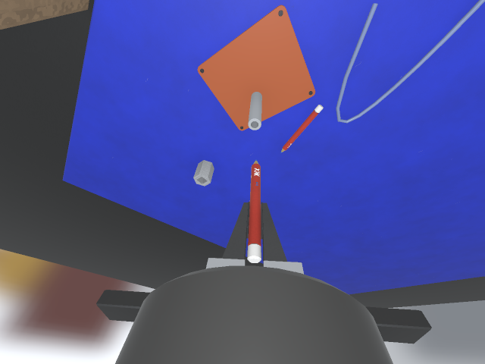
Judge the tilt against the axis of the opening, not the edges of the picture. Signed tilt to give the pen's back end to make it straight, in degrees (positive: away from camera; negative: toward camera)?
+3.7°
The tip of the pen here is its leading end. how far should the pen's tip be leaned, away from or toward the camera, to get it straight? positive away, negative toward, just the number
-3.7°
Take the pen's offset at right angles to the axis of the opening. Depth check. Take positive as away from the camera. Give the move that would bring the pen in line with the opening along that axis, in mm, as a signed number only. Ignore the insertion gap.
-2.5
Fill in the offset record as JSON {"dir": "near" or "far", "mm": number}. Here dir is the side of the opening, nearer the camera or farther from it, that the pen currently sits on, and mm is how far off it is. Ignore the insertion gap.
{"dir": "far", "mm": 2.5}
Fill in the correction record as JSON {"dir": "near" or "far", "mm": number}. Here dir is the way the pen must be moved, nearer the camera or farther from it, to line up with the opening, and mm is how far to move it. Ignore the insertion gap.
{"dir": "near", "mm": 2.5}
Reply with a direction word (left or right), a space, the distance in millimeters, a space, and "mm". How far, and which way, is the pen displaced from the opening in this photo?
right 3.4 mm
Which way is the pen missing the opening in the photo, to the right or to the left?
It's missing it to the right.
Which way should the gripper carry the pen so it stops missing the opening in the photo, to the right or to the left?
It should carry it to the left.
